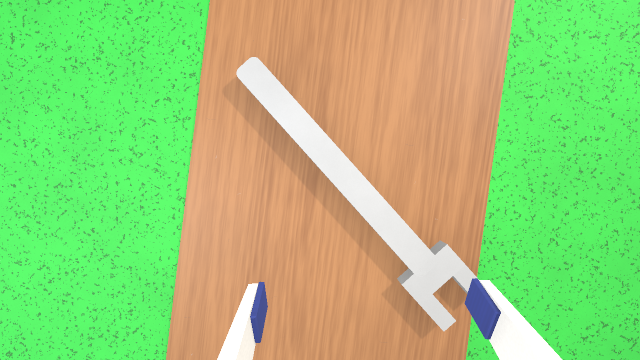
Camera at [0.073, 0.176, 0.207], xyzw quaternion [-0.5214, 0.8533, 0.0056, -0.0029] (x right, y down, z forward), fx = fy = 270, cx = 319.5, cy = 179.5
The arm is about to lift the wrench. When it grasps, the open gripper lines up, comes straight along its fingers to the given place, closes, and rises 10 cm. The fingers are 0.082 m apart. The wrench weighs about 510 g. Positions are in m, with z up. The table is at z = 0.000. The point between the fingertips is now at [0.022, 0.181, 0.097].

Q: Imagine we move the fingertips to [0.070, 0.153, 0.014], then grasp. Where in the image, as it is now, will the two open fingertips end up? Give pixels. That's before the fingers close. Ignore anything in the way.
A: [293, 166] and [408, 164]

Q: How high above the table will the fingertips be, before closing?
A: 0.014 m

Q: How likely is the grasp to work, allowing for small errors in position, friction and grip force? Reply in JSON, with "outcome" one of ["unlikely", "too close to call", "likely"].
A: {"outcome": "unlikely"}

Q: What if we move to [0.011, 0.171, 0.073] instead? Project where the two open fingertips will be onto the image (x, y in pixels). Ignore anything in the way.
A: [303, 283] and [467, 280]

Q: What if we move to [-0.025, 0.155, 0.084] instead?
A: [369, 347] and [549, 344]

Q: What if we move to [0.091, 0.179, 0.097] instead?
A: [193, 142] and [395, 138]

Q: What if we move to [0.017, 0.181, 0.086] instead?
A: [277, 294] and [459, 291]

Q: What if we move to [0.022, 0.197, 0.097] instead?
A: [231, 311] and [432, 308]

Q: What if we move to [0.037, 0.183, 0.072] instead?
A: [259, 248] and [423, 245]

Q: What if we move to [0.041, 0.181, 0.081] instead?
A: [255, 243] and [430, 240]
